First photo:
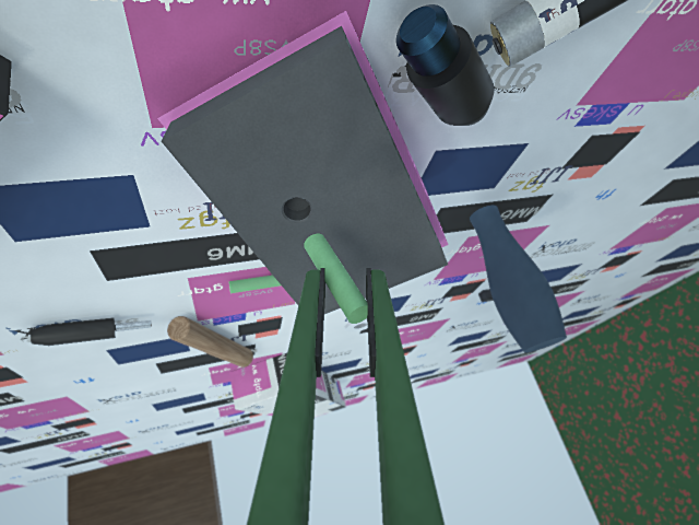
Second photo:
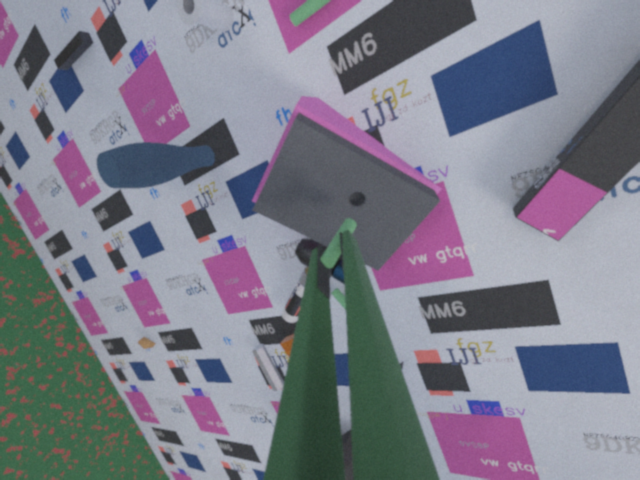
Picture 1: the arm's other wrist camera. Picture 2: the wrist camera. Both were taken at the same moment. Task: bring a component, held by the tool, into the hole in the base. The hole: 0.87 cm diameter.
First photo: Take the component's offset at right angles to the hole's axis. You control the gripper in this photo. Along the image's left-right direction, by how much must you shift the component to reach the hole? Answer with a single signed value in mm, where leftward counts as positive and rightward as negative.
+5.0 mm
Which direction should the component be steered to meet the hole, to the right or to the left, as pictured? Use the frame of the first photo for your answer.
It should be steered to the left.
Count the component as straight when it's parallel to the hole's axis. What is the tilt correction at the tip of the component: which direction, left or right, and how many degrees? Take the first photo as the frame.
Right, 21°
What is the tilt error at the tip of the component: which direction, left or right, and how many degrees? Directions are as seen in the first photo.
Left, 21°
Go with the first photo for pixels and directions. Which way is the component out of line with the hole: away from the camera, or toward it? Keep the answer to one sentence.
It is out of line toward the camera.
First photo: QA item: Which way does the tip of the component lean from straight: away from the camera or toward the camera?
The tip leans 5° toward the camera.
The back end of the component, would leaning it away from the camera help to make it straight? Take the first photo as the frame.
No
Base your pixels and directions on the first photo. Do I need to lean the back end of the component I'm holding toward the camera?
Yes.
